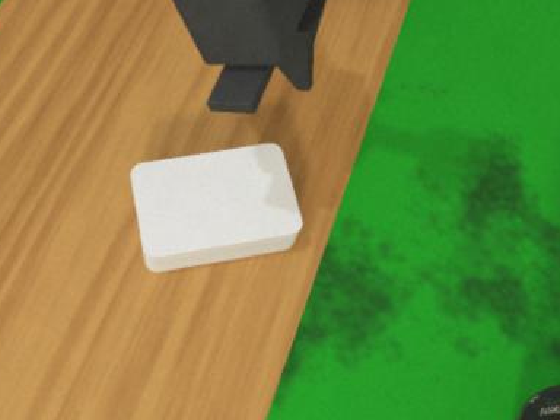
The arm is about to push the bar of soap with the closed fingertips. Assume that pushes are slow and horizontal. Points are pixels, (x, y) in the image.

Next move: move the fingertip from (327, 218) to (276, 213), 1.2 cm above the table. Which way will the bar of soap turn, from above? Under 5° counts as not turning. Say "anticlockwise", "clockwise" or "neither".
neither
